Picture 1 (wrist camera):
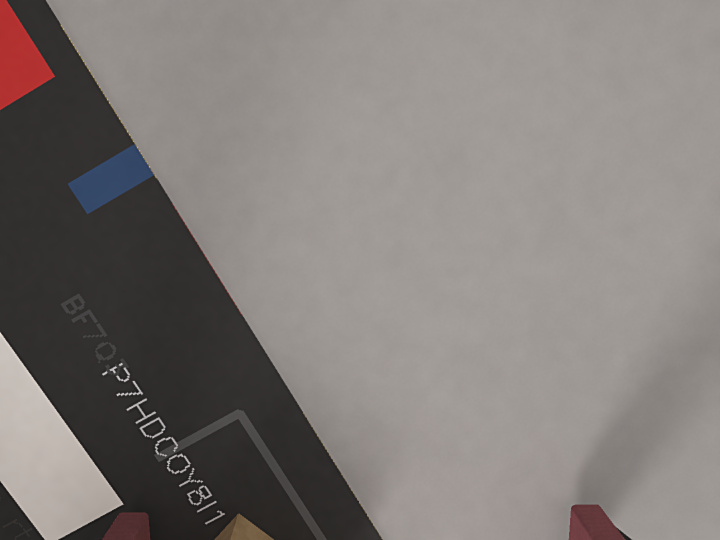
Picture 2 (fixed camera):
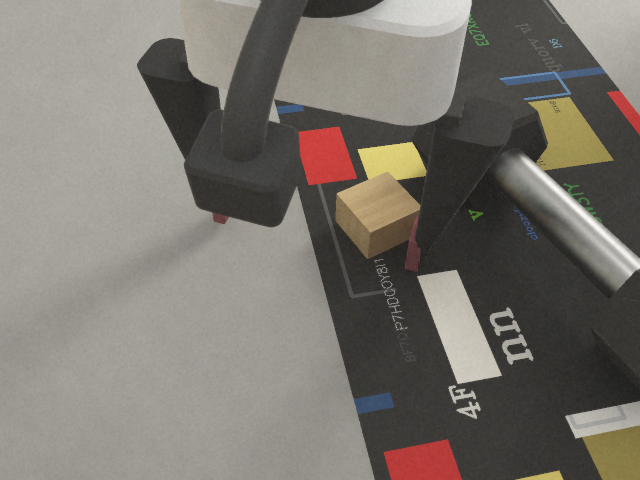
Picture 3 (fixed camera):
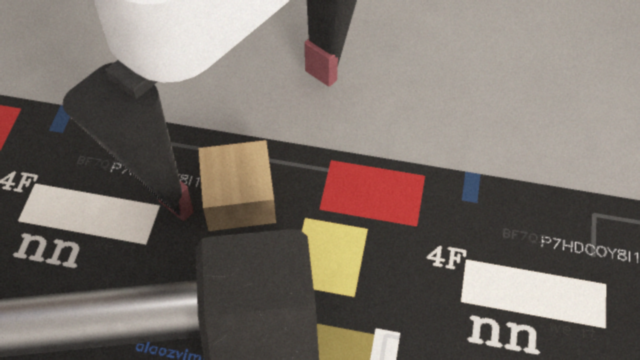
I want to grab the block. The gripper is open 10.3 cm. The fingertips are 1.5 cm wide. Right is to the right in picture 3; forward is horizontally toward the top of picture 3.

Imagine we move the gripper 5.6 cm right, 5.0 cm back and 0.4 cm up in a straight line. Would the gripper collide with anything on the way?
Yes
